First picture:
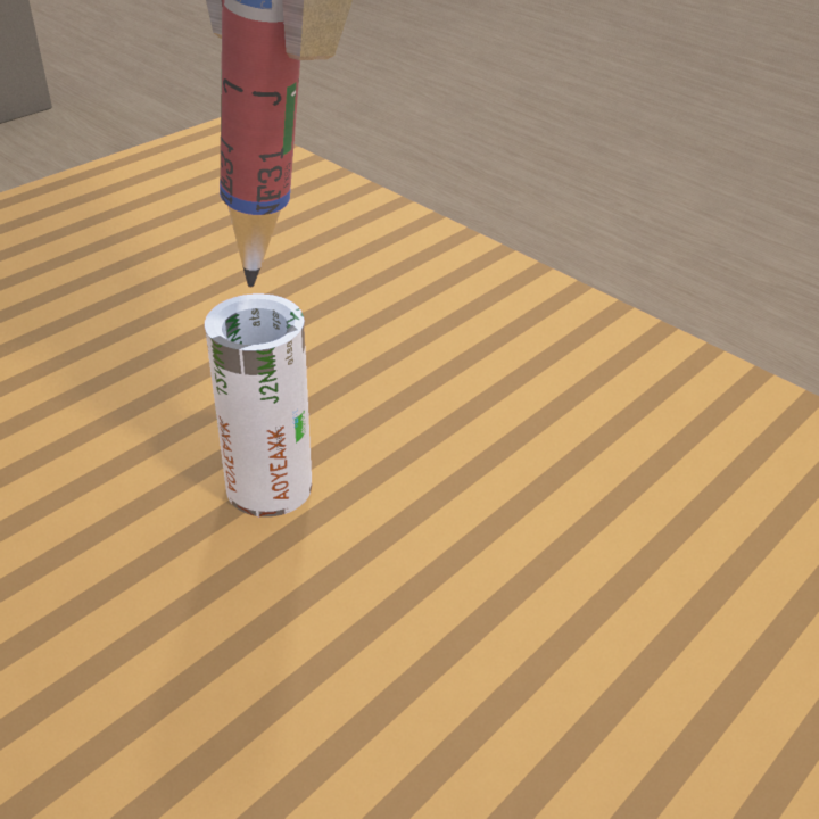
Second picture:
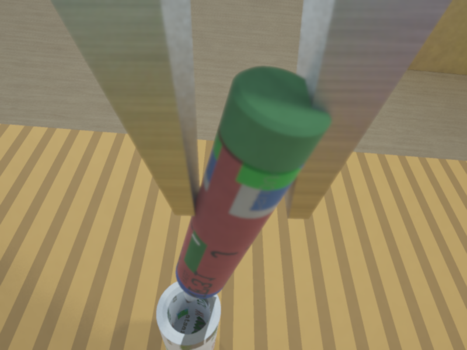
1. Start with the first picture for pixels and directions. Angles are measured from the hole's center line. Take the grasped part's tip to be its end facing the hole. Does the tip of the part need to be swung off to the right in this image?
Yes.
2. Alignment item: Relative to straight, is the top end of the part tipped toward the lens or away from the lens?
The top end is tipped 8° toward the lens.
